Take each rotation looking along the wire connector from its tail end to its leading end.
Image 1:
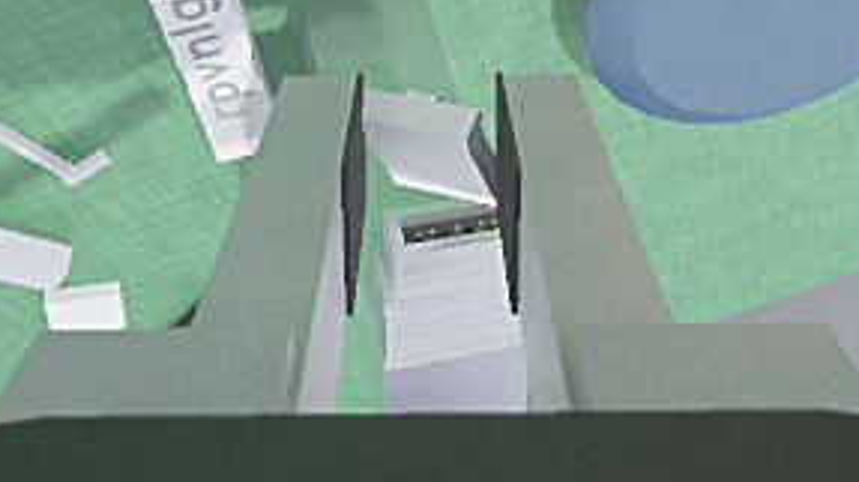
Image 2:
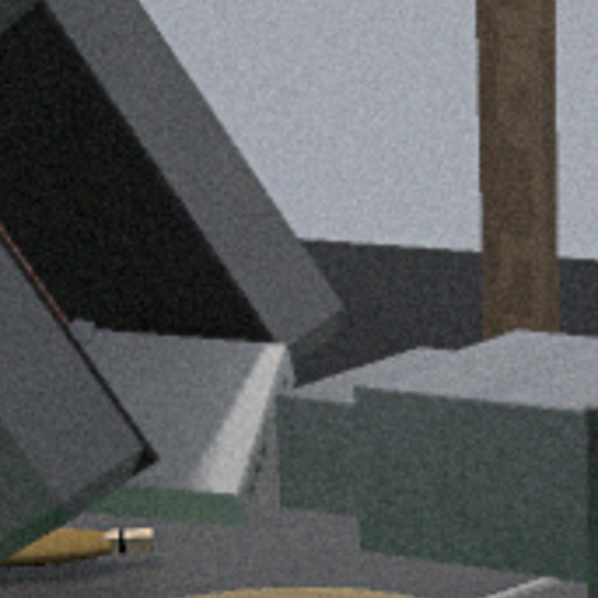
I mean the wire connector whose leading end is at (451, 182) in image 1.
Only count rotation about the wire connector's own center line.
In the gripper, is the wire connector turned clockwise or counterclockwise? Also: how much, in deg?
clockwise, 23°

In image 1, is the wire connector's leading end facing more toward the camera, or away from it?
away

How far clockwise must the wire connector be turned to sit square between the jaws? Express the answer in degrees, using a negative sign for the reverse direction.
-23
